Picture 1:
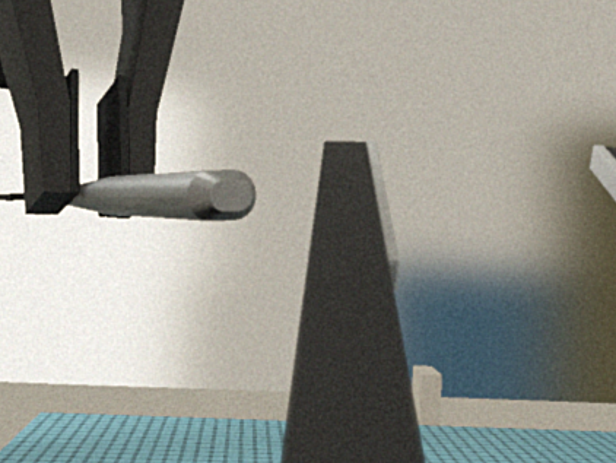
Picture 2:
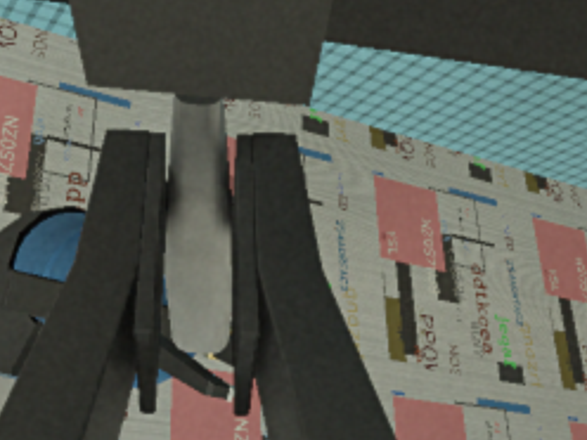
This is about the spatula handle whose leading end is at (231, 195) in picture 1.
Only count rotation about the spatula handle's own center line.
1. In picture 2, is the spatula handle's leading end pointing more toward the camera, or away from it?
Away
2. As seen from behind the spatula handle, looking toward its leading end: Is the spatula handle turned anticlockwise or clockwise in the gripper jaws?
Clockwise
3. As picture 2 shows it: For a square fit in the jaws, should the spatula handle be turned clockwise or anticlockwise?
Anticlockwise
